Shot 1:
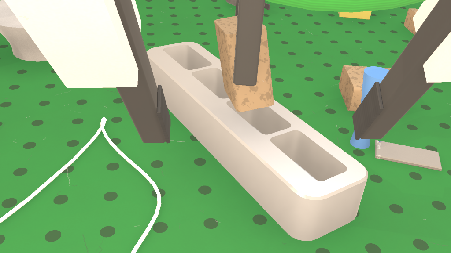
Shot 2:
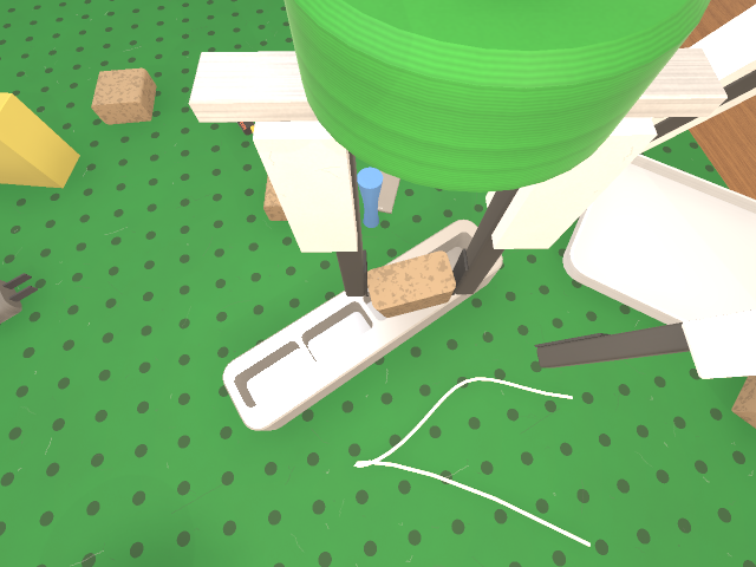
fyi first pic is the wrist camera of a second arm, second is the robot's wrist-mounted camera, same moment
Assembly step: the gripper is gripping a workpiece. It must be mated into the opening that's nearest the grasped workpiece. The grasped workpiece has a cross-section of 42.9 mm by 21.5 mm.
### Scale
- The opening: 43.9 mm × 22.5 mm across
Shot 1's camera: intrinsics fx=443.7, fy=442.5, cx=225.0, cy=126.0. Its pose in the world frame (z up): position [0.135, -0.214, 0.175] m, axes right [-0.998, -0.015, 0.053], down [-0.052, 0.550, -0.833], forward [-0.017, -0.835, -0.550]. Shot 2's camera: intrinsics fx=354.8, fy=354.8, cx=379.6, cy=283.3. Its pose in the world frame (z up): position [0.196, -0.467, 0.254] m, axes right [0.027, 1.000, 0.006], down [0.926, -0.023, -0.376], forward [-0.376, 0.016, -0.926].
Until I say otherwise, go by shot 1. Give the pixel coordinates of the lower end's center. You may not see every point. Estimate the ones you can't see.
(247, 95)
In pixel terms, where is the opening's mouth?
(257, 113)
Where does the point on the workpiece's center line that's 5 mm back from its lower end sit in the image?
(246, 88)
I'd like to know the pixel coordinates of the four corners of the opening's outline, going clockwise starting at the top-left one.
(223, 102), (252, 94), (293, 126), (263, 136)
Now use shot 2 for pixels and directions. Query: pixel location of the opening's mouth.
(396, 292)
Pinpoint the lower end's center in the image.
(413, 293)
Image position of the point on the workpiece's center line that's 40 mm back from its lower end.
(410, 281)
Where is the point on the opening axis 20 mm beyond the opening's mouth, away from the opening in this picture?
(398, 280)
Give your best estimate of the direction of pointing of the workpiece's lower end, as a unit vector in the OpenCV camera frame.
[0.13, 0.18, 0.97]
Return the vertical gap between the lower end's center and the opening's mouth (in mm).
17 mm
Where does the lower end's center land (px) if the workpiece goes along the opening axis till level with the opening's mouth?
(410, 302)
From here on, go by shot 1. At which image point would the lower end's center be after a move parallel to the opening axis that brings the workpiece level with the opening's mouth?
(245, 120)
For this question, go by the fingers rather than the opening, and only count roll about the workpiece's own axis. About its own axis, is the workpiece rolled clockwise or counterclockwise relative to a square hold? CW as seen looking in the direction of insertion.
Counterclockwise
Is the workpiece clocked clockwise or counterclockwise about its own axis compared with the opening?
Clockwise
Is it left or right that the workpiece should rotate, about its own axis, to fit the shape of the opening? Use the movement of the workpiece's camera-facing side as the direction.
Right
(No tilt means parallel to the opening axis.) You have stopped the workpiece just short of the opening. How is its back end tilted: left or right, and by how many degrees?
Left, 12°
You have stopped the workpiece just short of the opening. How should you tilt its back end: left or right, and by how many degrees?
Right, 12°
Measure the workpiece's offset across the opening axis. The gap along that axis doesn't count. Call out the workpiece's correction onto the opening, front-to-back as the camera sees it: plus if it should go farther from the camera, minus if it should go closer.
+9 mm
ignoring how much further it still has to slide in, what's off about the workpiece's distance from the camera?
it's too close
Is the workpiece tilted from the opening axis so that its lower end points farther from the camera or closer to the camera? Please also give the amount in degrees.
Closer, 7 degrees
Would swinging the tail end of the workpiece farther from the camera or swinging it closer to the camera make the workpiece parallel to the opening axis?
Closer
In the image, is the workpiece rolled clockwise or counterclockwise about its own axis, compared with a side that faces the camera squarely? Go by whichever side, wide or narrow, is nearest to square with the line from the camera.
Counterclockwise
